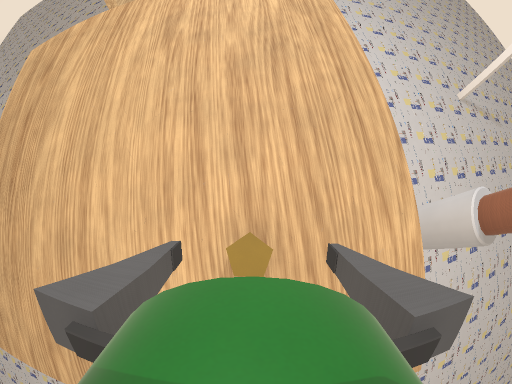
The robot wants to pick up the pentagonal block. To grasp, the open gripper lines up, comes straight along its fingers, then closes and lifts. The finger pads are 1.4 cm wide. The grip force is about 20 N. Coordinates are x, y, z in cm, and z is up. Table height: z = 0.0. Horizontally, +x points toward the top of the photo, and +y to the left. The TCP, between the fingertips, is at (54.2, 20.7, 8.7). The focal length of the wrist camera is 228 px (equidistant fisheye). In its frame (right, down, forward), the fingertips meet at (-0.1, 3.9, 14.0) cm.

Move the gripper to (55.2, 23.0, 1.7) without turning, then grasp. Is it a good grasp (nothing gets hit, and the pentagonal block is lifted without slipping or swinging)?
Yes.

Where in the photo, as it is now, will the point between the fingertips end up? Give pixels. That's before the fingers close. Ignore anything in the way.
(229, 239)

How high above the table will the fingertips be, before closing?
1.7 cm

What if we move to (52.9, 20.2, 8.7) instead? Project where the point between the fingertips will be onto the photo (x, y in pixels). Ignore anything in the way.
(262, 275)

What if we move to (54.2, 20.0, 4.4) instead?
(263, 251)

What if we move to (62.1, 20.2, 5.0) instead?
(260, 156)

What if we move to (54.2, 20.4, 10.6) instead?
(260, 255)
